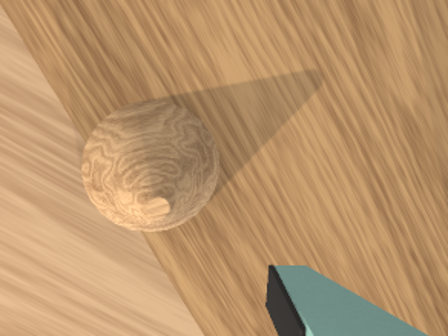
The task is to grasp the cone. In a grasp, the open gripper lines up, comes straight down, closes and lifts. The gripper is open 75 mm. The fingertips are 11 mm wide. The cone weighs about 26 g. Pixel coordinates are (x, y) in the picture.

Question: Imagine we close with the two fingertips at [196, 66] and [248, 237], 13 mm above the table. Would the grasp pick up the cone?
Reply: No
